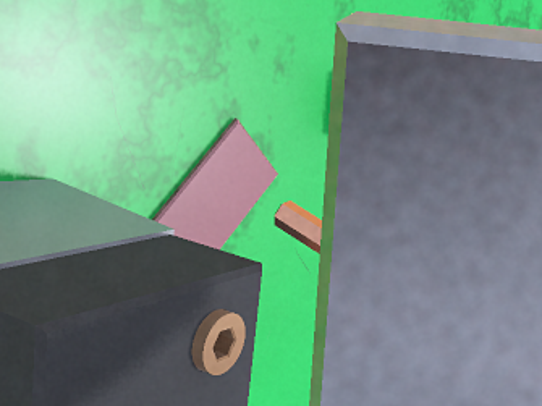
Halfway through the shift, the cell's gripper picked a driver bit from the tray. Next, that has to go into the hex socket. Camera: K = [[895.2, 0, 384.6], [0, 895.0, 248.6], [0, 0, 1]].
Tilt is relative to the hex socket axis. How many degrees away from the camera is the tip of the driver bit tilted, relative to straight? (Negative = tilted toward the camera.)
-12.1°

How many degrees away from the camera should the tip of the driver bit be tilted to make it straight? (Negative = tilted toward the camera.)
12.1°

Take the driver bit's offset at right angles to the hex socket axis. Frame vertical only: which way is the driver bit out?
Toward the top

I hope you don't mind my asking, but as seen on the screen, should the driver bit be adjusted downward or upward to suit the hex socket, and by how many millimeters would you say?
Downward, 23 mm

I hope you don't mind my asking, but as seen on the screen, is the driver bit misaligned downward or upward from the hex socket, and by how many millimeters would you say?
Upward, 23 mm

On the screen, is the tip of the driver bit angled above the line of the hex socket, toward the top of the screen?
Yes
